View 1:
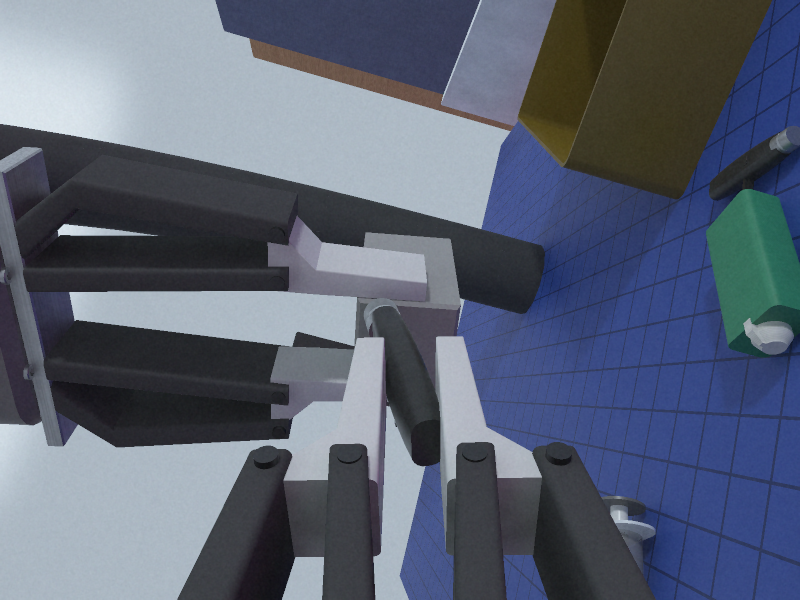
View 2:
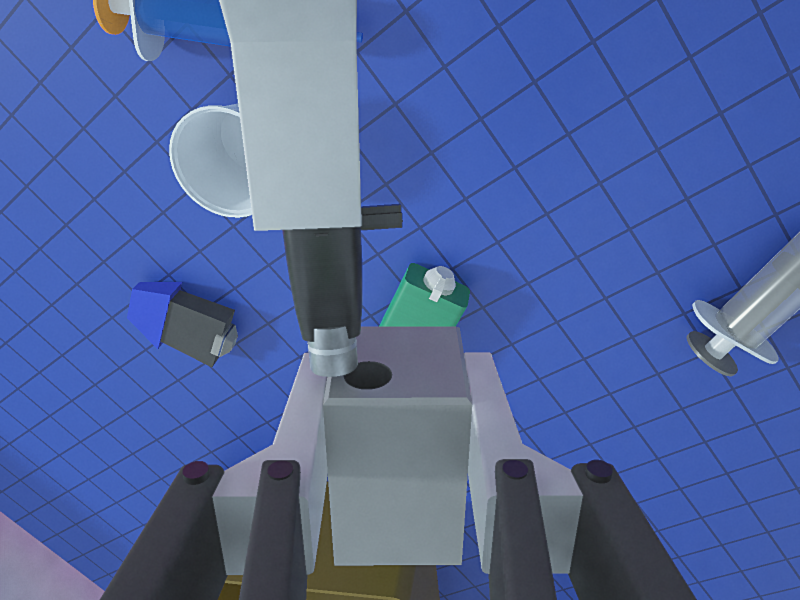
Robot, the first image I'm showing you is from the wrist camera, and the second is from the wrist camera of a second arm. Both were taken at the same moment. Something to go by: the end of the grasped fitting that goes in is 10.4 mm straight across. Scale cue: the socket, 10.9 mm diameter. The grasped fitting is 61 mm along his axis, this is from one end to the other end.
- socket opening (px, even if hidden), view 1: (386, 327)
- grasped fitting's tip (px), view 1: (380, 313)
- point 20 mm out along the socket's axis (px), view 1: (384, 365)
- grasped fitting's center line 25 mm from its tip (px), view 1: (396, 356)
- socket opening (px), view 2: (367, 374)
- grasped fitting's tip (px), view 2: (334, 367)
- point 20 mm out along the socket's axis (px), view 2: (365, 296)
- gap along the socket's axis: 3.5 mm
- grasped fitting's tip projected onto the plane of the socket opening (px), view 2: (335, 380)
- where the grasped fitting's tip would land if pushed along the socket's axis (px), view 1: (381, 307)
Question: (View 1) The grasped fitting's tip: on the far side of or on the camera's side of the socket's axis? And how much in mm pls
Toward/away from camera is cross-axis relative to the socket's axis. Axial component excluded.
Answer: camera's side, 7.2 mm
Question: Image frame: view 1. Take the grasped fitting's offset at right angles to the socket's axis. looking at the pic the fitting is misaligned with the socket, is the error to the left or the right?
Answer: to the left
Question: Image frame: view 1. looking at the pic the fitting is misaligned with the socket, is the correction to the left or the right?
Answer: to the right
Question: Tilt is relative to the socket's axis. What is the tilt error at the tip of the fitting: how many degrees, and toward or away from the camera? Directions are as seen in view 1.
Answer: 2.8° away from the camera
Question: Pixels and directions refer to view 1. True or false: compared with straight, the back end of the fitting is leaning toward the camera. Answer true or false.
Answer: true
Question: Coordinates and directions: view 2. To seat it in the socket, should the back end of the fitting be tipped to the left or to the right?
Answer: right
